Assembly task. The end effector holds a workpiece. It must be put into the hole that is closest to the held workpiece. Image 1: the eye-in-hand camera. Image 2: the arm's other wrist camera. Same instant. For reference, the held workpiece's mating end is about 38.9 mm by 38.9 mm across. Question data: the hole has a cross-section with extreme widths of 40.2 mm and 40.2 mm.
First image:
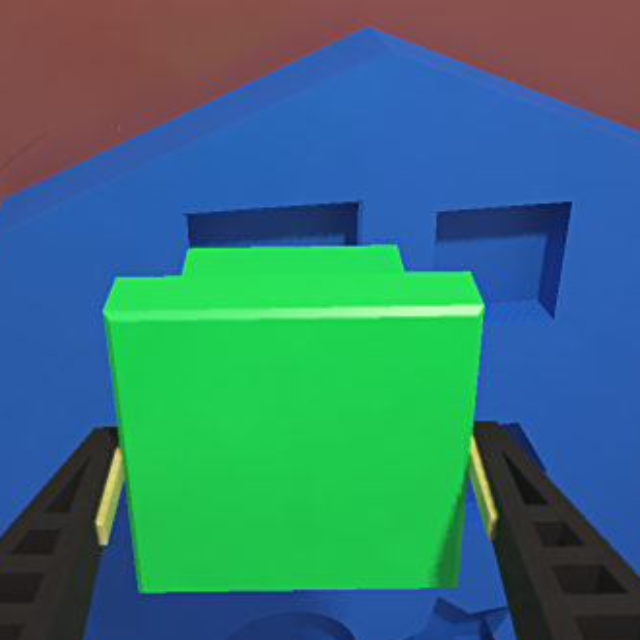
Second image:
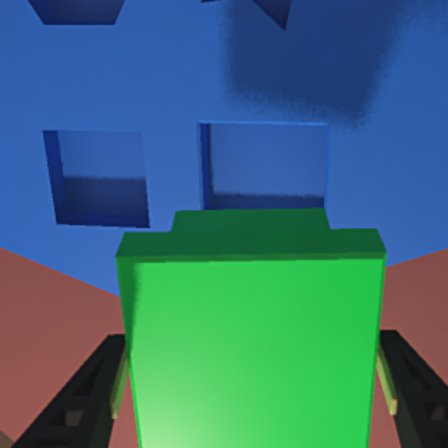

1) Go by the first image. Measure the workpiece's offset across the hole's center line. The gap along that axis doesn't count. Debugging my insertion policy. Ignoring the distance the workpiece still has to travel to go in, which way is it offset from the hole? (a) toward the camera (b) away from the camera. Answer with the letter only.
a

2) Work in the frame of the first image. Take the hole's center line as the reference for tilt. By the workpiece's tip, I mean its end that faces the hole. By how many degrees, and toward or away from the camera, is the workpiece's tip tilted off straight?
4 degrees, away from the camera.

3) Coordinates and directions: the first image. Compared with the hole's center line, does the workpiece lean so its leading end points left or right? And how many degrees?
7° right

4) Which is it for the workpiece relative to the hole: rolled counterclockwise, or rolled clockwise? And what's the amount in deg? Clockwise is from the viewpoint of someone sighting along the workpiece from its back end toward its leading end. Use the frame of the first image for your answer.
0°
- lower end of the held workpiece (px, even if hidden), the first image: [293, 334]
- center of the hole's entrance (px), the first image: [276, 286]
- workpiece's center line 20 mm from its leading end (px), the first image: [294, 390]
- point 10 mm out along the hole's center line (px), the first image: [281, 307]
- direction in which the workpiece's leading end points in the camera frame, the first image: [0.00, -0.45, 0.89]
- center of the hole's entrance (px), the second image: [262, 185]
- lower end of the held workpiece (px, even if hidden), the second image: [251, 271]
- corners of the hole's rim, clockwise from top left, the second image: [199, 123], [327, 126], [322, 244], [204, 239]
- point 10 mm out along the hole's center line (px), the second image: [258, 196]
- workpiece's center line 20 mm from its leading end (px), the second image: [251, 312]
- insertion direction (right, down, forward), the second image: [0.13, -0.41, 0.90]
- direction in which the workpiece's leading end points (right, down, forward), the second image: [0.00, -0.45, 0.89]
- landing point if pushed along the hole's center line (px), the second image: [266, 217]
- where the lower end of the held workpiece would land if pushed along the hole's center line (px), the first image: [269, 246]

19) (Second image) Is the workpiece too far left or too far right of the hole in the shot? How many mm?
Right, 4.4 mm

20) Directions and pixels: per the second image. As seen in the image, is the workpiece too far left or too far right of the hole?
Too far right
